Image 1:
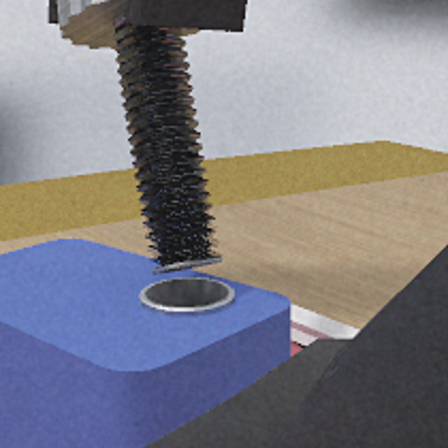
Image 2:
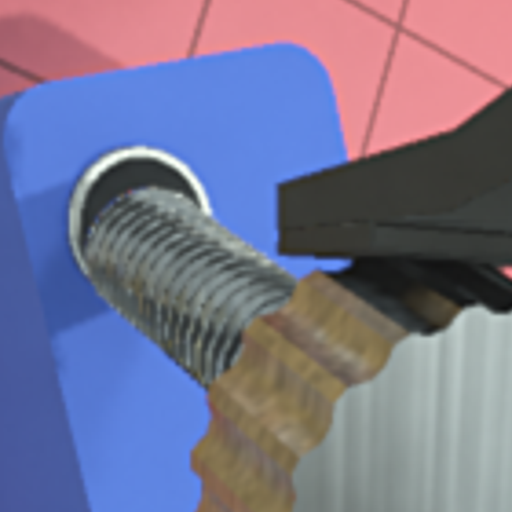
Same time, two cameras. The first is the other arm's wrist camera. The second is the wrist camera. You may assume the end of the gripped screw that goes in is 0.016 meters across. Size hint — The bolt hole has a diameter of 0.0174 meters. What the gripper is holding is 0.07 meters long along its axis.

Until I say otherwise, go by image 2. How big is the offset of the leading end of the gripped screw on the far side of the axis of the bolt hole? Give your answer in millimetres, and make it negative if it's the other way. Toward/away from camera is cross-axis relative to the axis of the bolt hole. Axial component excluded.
-2.6
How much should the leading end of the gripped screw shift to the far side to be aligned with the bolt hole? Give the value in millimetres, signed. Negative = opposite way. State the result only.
2.6
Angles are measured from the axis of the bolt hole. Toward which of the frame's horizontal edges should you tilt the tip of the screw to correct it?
Toward the bottom edge
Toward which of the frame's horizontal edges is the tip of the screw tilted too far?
Toward the top edge
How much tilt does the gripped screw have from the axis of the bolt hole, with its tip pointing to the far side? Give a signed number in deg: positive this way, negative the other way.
4
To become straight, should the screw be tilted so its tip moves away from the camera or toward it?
It should be tilted so its tip moves toward the camera.
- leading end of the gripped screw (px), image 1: (187, 268)
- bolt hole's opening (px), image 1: (187, 292)
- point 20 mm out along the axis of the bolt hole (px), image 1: (185, 197)
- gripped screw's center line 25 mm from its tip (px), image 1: (166, 151)
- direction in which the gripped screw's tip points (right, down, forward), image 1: [0.20, 0.98, -0.01]
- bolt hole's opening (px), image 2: (144, 225)
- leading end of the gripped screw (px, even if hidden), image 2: (143, 247)
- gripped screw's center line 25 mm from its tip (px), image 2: (235, 321)
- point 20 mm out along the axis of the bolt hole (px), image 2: (224, 215)
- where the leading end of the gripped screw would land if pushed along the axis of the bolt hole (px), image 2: (128, 248)
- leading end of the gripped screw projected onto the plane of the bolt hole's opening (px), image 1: (188, 286)
